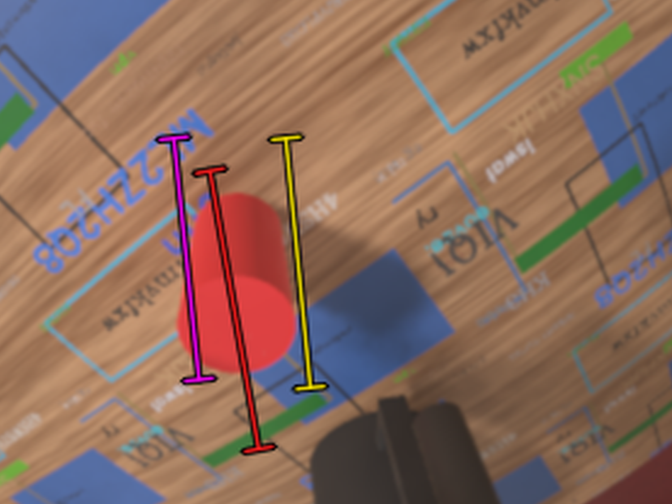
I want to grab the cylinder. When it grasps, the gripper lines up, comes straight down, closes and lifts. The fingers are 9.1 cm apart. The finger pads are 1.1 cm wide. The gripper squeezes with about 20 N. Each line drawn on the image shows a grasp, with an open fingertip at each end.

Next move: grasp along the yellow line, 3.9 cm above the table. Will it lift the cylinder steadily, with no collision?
No.
